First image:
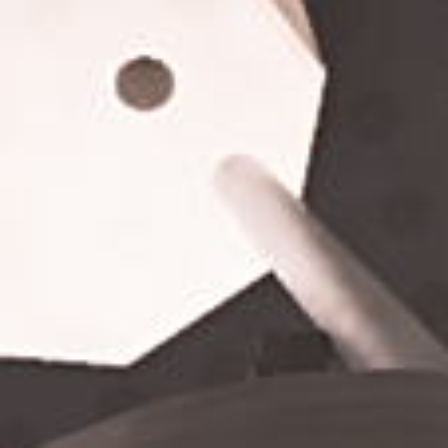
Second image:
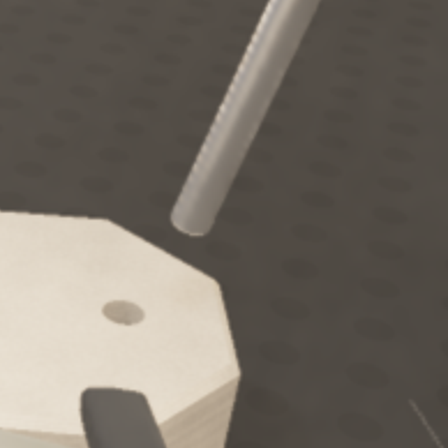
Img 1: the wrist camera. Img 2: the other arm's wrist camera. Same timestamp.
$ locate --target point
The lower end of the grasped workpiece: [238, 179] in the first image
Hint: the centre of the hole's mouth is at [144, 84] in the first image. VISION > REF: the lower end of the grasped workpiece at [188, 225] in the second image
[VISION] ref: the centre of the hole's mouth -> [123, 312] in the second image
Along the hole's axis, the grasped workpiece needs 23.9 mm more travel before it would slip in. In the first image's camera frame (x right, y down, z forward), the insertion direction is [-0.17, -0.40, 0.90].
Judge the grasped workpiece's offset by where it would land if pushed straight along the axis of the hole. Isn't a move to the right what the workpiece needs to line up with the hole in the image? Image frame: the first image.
No

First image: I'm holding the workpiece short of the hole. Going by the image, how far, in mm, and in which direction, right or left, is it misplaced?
10.1 mm, right

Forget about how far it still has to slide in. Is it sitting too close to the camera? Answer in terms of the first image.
No

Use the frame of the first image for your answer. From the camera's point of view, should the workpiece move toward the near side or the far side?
Toward the near side.

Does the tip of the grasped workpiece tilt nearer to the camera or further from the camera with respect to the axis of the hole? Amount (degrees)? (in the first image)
further, 9°

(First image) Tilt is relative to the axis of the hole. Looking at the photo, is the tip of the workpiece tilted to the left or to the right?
To the left.

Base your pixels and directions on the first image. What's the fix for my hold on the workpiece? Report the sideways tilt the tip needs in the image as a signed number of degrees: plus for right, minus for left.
11°
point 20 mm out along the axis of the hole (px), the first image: [146, 150]
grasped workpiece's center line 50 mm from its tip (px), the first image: [383, 343]
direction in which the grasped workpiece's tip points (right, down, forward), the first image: [-0.35, -0.24, 0.91]
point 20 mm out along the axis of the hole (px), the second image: [138, 218]
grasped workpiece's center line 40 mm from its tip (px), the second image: [292, 6]
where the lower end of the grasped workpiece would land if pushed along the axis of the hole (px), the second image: [166, 341]
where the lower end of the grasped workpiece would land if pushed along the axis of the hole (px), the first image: [226, 98]

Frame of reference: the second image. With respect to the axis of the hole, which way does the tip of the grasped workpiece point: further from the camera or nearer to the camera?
nearer
